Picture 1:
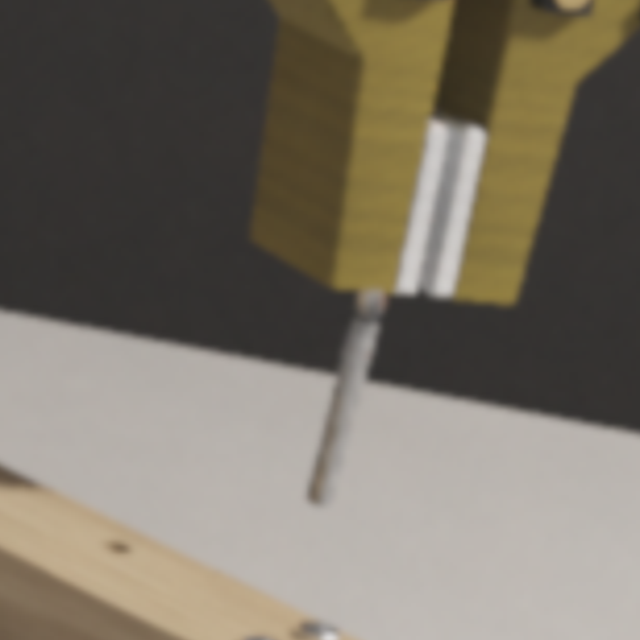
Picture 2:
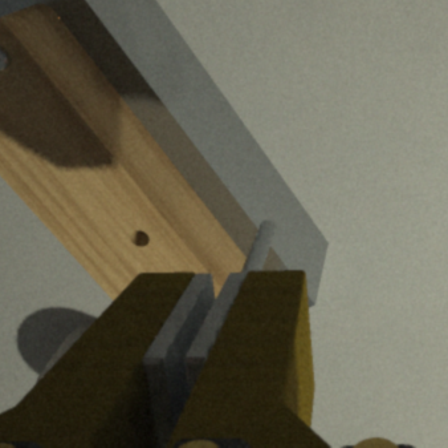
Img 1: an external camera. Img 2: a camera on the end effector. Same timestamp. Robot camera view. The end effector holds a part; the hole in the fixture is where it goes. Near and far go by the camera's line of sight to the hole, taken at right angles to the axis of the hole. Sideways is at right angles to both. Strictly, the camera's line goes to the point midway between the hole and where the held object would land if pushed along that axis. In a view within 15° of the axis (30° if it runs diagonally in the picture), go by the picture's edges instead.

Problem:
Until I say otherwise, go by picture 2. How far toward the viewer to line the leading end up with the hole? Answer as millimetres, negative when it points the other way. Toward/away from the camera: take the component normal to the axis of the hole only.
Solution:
-18.9
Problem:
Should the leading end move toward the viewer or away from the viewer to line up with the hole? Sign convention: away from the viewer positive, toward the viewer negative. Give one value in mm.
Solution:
18.9
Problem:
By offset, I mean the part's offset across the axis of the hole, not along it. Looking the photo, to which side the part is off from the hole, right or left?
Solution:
Right
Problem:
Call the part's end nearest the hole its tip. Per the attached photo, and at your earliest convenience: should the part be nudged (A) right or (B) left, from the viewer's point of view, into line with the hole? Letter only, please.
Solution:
B
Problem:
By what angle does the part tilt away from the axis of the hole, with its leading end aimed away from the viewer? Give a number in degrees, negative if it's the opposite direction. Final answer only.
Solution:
0
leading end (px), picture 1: x=318, y=503
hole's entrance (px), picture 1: x=115, y=546
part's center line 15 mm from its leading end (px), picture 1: x=350, y=380
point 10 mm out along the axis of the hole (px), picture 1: x=136, y=463
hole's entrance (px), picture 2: x=139, y=238
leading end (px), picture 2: x=268, y=226
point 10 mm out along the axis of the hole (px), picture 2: x=118, y=268
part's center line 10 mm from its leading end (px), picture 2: x=256, y=257
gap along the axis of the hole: 4.8 mm
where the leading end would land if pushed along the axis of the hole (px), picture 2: x=273, y=212
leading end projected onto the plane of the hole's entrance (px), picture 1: x=308, y=542
